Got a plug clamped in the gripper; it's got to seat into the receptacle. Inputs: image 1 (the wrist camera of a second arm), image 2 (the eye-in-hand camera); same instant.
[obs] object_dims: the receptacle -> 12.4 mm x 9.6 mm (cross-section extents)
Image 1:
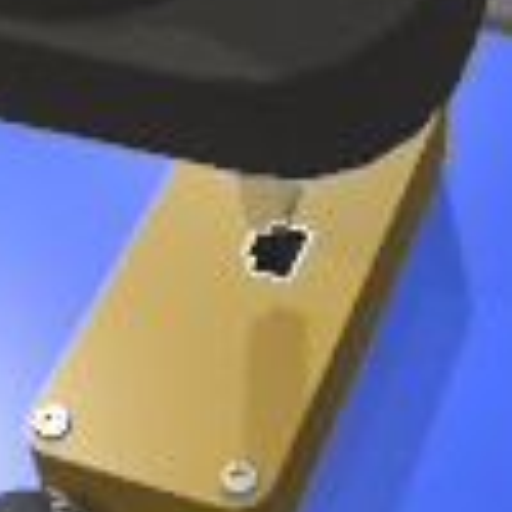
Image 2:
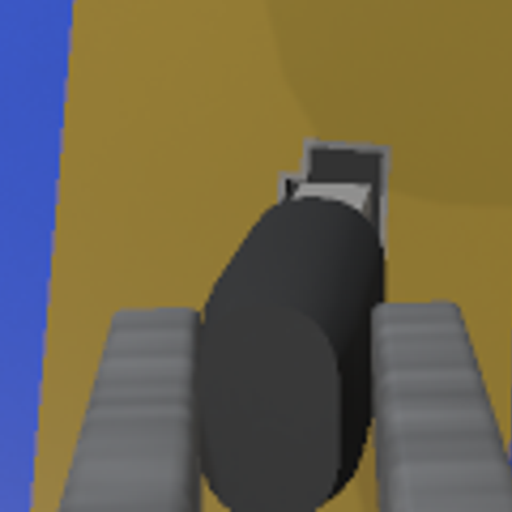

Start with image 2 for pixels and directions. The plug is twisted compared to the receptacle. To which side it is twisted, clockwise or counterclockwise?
Counterclockwise
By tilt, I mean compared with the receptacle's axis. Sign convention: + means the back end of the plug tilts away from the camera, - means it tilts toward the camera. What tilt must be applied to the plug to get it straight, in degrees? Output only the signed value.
+3
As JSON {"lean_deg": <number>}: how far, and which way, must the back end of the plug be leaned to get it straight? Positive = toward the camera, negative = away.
{"lean_deg": -3}
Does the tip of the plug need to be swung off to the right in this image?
No.
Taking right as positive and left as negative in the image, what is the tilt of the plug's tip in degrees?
6°
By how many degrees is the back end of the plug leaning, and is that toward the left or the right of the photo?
6°, toward the left.
